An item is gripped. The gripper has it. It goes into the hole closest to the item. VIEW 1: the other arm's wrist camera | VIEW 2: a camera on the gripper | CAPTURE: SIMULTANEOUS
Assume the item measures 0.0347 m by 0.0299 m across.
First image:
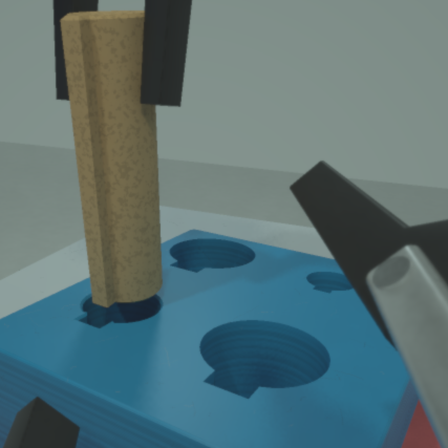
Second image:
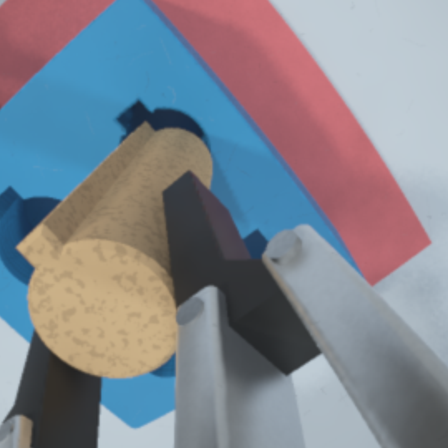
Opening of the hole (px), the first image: (121, 303)
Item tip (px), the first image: (128, 286)
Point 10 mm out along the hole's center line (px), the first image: (121, 282)
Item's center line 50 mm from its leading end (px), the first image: (120, 176)
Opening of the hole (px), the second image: (164, 151)
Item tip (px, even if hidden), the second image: (173, 166)
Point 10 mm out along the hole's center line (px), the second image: (163, 159)
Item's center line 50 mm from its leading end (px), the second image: (152, 210)
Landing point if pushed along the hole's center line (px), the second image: (173, 161)
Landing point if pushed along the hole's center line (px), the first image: (128, 299)
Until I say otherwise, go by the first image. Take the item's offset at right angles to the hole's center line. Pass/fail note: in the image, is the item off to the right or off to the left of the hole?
Off to the right
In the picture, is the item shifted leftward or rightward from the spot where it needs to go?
It's shifted rightward.
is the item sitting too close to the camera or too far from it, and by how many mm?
too far from the camera, 4.2 mm
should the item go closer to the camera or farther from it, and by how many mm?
closer to the camera, 4.2 mm
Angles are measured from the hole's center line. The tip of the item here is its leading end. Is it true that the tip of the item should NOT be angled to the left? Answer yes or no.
no
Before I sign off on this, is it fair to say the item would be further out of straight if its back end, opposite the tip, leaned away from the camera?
No
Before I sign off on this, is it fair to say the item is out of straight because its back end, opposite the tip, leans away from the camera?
No
